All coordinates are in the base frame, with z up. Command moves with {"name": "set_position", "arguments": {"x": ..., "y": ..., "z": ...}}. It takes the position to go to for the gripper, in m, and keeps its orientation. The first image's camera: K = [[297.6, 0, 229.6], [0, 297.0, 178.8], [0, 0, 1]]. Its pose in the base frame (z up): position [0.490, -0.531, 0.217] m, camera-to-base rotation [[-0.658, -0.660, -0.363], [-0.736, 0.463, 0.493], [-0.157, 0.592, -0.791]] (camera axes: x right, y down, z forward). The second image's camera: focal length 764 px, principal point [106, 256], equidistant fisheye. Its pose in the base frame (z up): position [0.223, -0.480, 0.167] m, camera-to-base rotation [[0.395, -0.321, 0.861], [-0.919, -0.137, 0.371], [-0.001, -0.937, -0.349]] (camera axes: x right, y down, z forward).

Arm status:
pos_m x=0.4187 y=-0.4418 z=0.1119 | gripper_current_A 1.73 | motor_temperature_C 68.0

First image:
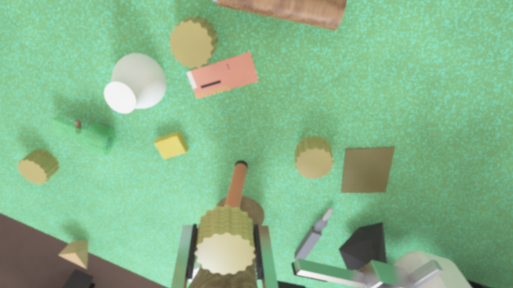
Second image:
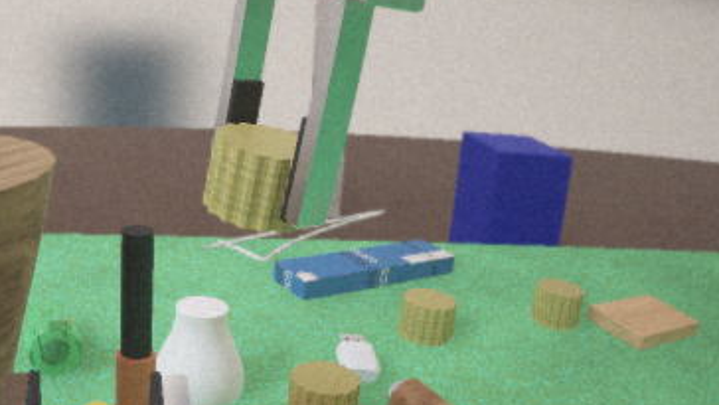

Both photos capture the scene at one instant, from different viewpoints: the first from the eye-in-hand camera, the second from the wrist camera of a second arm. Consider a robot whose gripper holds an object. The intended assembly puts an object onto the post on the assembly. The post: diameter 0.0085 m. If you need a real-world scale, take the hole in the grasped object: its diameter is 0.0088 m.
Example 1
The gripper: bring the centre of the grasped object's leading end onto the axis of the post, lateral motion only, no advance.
{"name": "set_position", "arguments": {"x": 0.3968, "y": -0.4162, "z": 0.1119}}
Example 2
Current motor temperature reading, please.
68.0 C
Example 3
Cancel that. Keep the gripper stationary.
{"name": "set_position", "arguments": {"x": 0.4187, "y": -0.4418, "z": 0.1119}}
